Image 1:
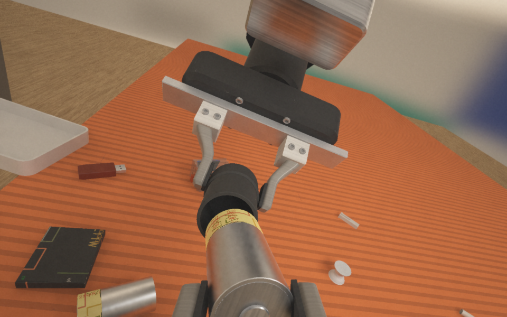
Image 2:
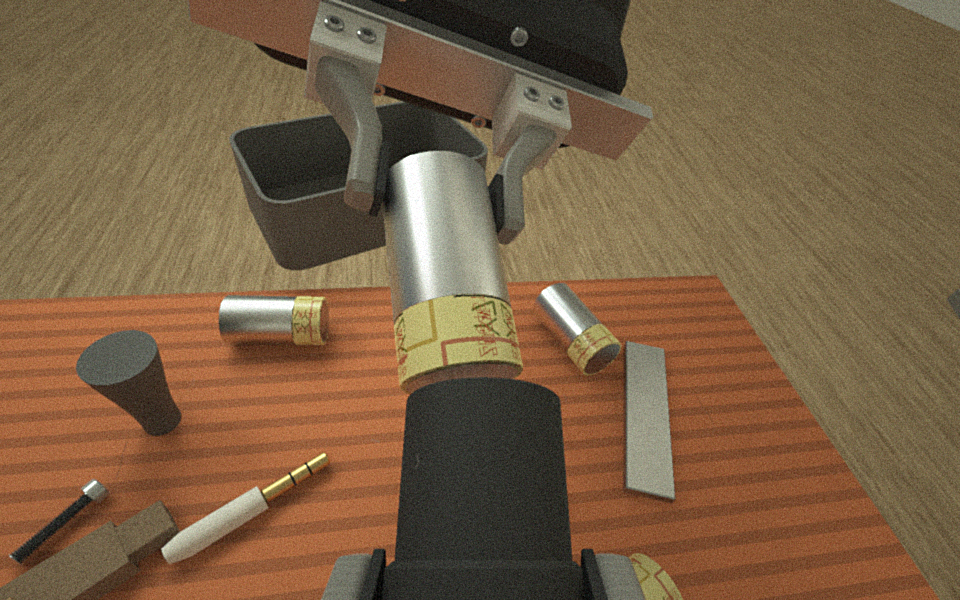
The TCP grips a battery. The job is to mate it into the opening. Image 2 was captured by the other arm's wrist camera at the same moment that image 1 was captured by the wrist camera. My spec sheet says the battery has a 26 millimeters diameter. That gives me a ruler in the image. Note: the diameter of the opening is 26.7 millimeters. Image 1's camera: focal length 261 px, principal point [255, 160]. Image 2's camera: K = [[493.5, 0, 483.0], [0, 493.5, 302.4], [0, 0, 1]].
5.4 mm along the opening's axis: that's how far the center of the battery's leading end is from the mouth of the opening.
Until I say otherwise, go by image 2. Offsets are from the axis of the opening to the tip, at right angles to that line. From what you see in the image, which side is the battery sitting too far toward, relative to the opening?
The left
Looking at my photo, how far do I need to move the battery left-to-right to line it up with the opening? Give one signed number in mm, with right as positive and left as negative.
+4.3 mm
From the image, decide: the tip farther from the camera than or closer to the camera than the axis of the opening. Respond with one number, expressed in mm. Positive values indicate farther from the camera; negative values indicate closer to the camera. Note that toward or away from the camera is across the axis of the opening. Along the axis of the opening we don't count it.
2.9
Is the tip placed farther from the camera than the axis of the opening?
Yes
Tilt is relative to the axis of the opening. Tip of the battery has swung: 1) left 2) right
2
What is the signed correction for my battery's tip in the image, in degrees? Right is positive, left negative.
-9°
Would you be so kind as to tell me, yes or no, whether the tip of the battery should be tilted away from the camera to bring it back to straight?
No
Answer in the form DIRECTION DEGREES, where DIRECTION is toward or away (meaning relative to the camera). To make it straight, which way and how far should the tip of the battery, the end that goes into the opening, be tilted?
toward 6
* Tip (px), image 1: [232, 234]
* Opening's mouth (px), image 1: [227, 220]
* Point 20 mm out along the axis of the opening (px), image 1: [223, 243]
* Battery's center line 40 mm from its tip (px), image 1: [247, 293]
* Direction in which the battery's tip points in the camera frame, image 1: [-0.20, -0.22, 0.95]
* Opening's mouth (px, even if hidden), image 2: [483, 402]
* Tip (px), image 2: [462, 381]
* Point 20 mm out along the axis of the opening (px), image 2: [483, 313]
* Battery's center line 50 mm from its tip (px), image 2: [434, 185]
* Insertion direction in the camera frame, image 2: [0.00, 0.88, -0.48]
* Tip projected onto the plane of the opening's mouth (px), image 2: [461, 406]
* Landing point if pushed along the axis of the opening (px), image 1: [233, 228]
